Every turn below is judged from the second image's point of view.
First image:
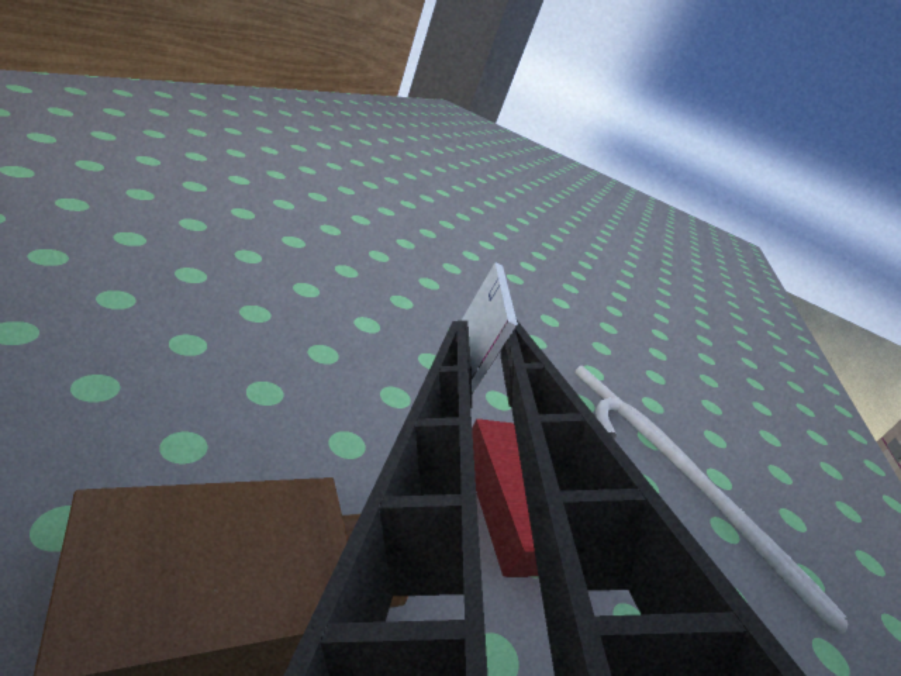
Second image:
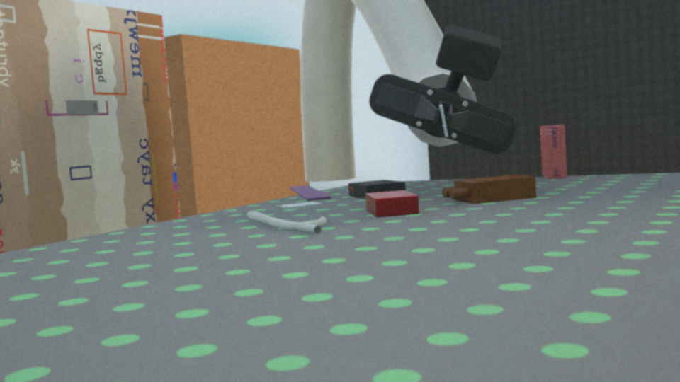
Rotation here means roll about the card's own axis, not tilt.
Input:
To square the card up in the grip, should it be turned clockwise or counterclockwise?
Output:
Clockwise

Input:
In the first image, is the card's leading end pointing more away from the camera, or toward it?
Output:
Away
